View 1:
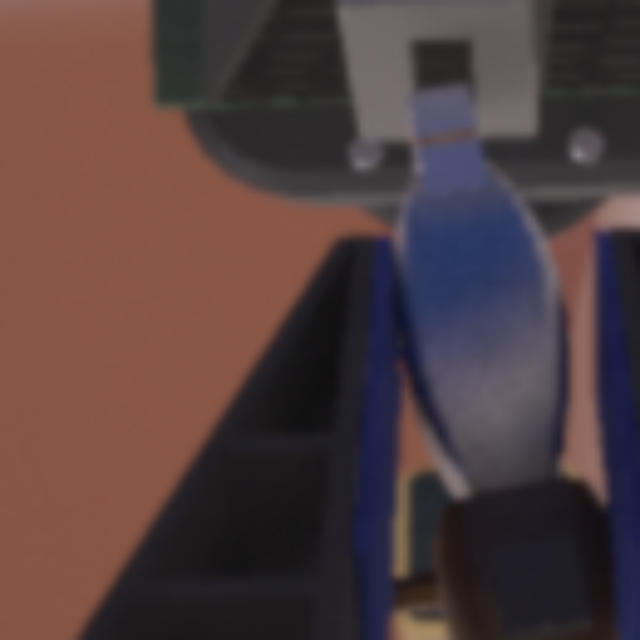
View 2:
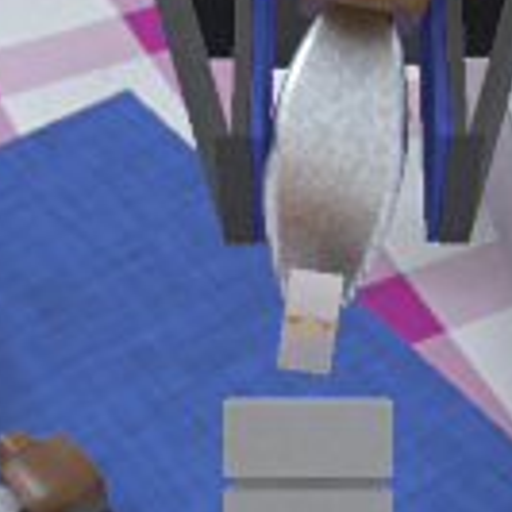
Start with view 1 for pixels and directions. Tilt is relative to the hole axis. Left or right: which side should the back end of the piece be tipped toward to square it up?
Left
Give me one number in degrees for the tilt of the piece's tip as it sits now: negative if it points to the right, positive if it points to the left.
+9.3°
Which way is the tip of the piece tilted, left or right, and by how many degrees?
Left, 9.3 degrees
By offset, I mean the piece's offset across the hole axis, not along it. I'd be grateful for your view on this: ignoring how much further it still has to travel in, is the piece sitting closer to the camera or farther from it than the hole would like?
farther
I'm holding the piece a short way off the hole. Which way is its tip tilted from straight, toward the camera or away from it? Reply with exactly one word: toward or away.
toward
